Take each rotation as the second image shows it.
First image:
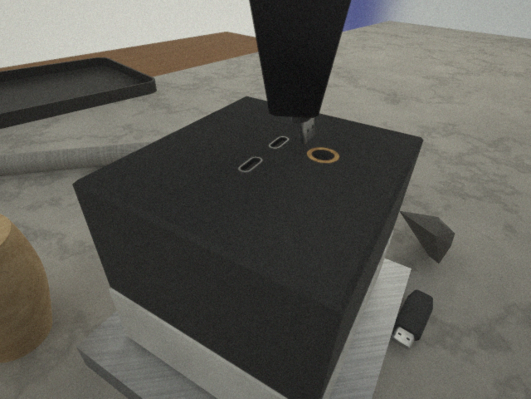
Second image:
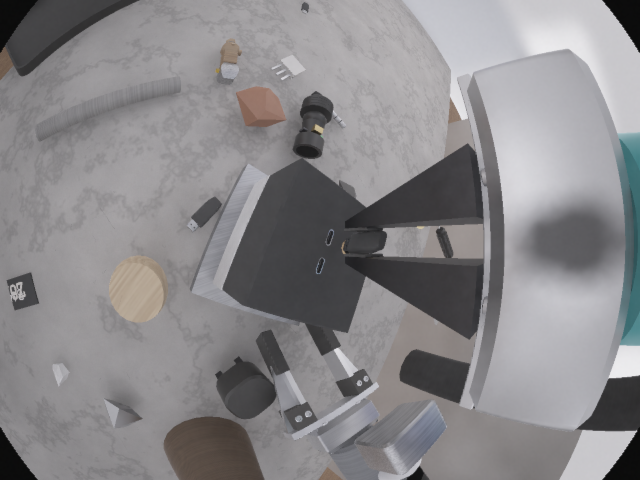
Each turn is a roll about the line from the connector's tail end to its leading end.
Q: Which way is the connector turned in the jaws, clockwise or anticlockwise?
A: clockwise

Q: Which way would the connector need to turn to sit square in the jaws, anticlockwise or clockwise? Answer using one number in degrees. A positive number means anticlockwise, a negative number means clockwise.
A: 23
